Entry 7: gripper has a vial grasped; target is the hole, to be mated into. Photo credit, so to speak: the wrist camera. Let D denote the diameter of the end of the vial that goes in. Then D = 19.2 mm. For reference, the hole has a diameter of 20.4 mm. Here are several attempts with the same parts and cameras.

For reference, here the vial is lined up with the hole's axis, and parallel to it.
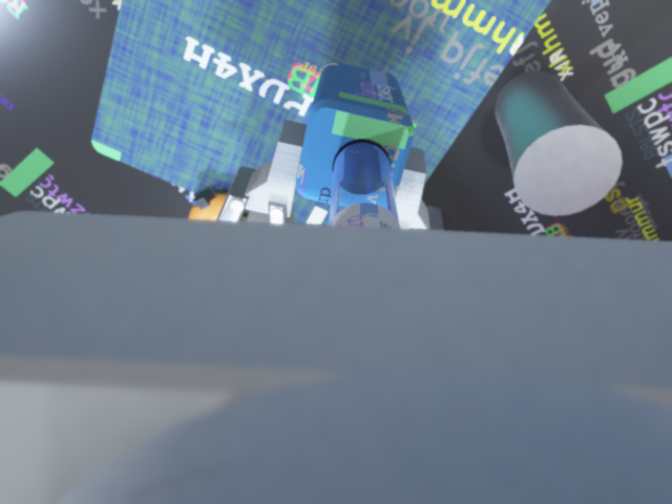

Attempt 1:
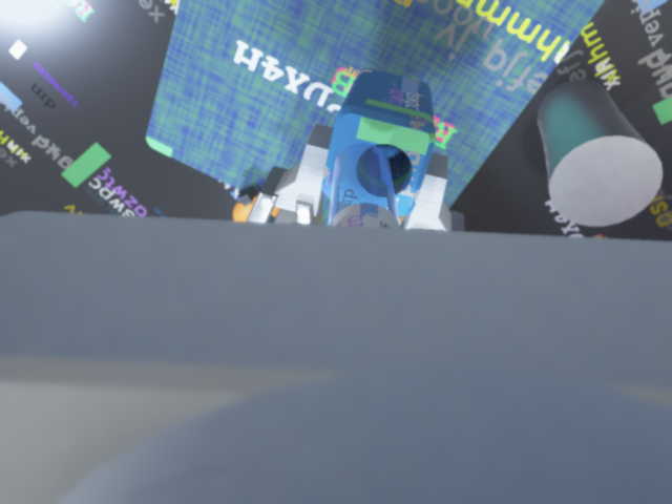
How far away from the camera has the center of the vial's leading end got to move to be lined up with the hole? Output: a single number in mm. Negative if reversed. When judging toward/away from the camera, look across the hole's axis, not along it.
+3.0

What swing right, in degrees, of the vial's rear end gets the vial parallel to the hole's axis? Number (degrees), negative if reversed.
-6

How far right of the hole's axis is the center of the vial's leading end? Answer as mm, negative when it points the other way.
-7.8
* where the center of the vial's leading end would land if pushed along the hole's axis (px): x=364, y=159
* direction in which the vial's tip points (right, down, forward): [0.03, -0.48, 0.88]

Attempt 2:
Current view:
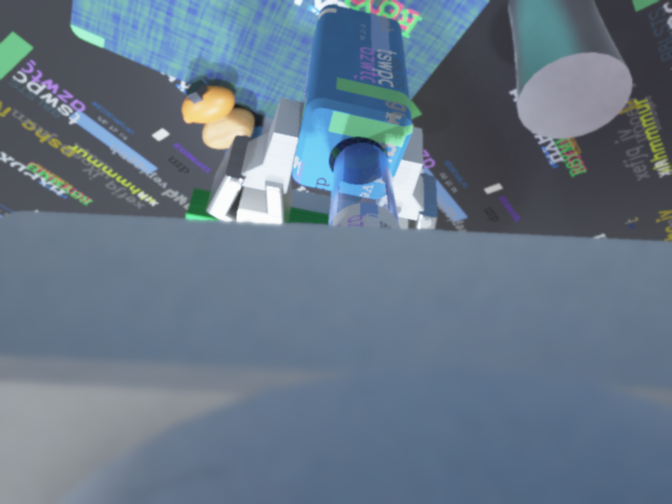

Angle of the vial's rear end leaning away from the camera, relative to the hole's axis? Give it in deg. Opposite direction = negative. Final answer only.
-18

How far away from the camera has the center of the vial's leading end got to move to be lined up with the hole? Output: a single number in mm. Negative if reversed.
-1.1

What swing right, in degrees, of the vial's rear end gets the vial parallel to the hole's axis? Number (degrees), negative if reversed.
-1

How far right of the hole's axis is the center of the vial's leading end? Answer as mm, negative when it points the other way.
+1.3
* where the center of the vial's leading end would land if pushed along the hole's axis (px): x=361, y=164
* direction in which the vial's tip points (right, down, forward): [0.03, -0.48, 0.88]

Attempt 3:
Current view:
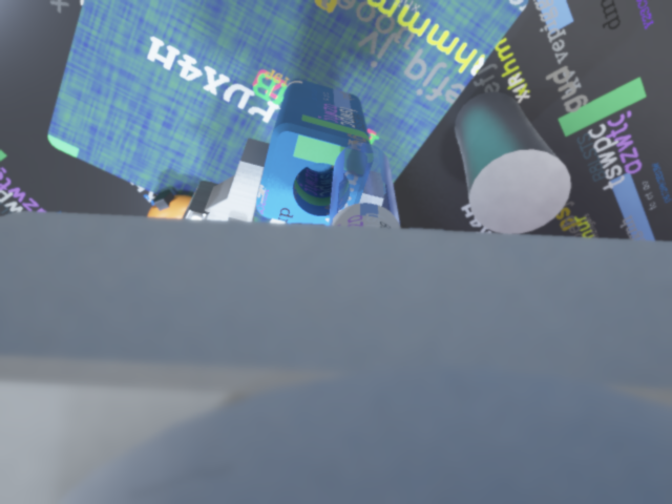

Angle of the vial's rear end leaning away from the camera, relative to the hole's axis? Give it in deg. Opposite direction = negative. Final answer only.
0

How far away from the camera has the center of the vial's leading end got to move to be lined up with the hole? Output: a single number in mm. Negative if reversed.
+7.7

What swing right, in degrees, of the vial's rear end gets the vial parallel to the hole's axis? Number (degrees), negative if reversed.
+3

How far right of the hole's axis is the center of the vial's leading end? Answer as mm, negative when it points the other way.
+14.6
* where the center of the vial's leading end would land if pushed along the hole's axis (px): x=361, y=166
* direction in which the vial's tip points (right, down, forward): [0.03, -0.48, 0.88]

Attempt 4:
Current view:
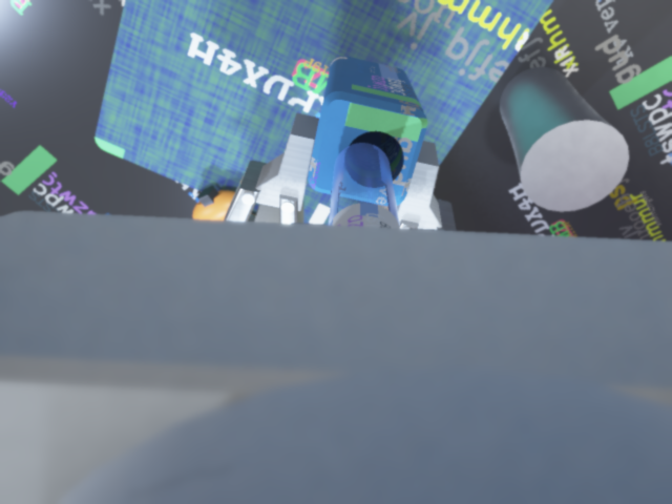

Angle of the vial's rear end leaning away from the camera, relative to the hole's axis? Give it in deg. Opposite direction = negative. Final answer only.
0

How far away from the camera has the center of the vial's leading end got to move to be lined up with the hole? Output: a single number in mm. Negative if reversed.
-2.0

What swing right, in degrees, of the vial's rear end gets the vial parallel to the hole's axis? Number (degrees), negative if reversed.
0

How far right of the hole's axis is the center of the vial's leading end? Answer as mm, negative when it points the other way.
-4.6
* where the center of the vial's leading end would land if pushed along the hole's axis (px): x=361, y=166
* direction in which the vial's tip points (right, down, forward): [0.03, -0.48, 0.88]

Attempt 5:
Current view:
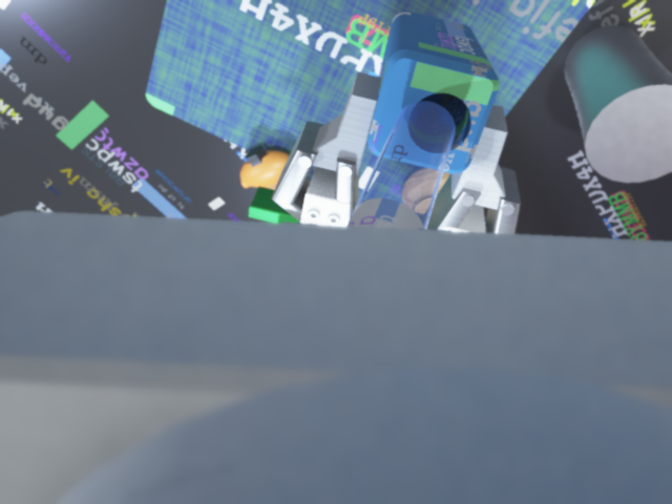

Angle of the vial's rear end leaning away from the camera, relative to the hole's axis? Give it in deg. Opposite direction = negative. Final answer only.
+8

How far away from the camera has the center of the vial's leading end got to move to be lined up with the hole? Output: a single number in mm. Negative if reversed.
+1.4

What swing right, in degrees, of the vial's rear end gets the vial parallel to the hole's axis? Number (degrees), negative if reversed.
+14

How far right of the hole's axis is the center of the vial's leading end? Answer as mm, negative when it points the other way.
-4.5
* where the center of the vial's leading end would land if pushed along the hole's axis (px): x=425, y=122
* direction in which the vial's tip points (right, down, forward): [0.31, -0.66, 0.69]

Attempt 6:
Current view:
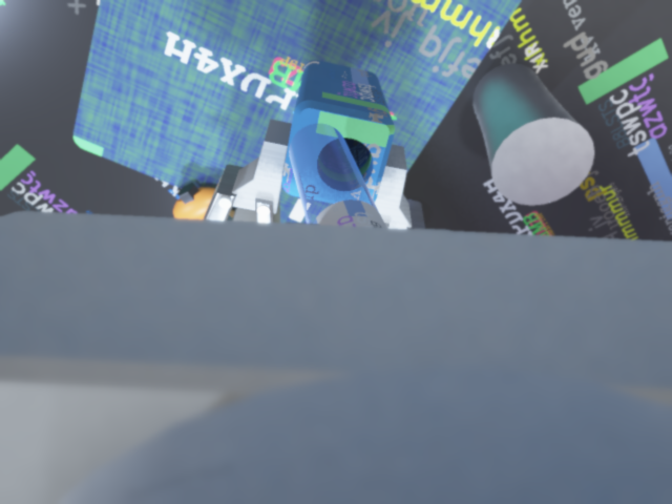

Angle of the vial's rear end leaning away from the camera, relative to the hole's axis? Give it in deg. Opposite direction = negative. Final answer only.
+6

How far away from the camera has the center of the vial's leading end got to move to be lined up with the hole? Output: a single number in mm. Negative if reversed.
+9.5

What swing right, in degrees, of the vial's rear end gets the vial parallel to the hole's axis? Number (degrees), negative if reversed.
-10

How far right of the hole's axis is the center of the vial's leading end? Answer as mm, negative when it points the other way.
-9.7
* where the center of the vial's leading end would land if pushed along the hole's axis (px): x=317, y=139
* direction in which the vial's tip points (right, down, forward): [-0.18, -0.57, 0.80]

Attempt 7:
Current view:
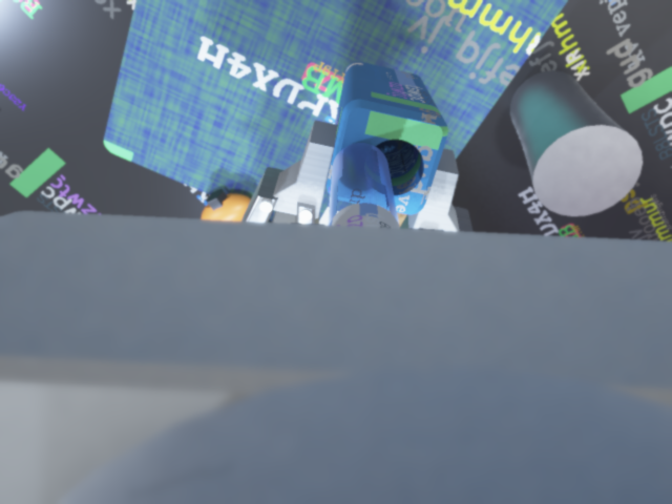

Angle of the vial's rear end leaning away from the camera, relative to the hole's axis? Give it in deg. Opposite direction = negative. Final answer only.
0

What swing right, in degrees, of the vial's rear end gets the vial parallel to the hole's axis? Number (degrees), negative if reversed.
0

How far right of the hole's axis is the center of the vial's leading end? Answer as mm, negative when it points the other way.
-11.6
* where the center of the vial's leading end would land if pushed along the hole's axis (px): x=360, y=168
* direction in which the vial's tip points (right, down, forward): [0.02, -0.48, 0.88]
